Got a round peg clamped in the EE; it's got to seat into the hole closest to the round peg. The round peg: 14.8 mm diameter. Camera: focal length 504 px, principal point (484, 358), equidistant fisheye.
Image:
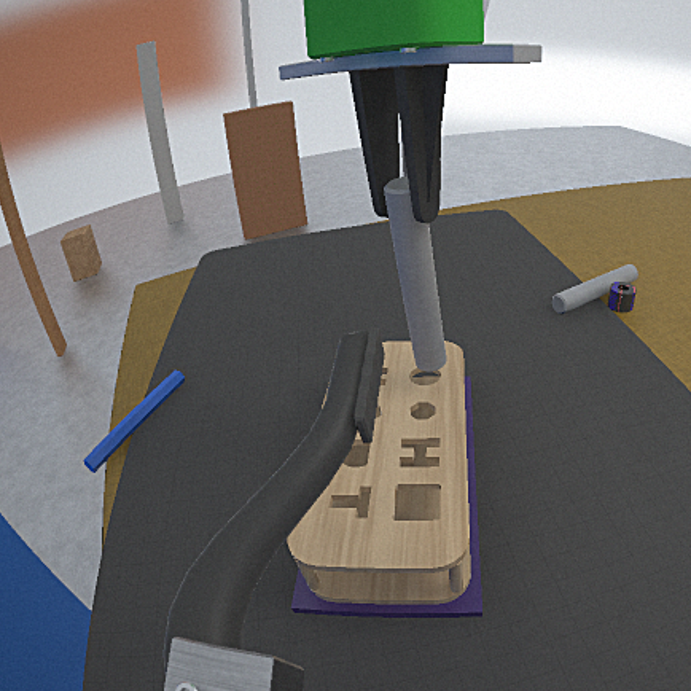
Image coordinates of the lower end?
(431, 362)
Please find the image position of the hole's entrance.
(425, 375)
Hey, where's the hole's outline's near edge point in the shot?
(425, 385)
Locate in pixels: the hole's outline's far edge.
(424, 366)
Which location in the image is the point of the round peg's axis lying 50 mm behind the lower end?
(416, 272)
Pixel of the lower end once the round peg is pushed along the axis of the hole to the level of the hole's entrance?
(432, 380)
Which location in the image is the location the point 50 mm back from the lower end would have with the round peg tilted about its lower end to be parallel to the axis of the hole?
(425, 264)
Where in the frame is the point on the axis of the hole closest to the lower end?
(423, 357)
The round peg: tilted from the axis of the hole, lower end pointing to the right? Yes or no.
yes
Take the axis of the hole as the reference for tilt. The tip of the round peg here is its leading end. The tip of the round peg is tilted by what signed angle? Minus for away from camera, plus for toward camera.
-6.9°
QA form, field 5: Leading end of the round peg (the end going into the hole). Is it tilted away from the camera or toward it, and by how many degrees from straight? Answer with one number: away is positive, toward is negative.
6.9°
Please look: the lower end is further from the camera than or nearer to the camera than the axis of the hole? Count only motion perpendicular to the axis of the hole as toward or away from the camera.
nearer
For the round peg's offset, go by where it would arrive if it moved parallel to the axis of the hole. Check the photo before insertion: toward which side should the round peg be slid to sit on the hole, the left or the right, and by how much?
The left, 3.4 mm
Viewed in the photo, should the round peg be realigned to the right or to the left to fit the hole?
Left
